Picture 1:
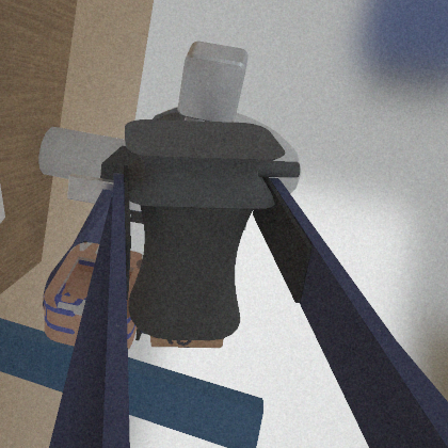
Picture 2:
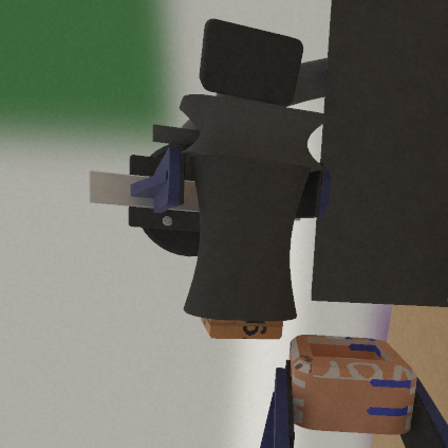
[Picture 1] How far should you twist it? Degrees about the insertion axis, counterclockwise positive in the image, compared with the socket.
-15
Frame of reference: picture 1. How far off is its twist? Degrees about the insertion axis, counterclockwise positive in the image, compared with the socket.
+15
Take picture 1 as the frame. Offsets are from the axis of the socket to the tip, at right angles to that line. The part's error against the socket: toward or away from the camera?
Toward
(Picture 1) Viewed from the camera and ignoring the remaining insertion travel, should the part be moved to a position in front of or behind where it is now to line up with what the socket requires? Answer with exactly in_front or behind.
behind
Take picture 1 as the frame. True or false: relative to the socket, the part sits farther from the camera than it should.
False
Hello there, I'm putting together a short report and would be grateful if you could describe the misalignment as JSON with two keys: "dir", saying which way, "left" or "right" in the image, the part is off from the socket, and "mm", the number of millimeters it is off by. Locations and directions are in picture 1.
{"dir": "right", "mm": 30}
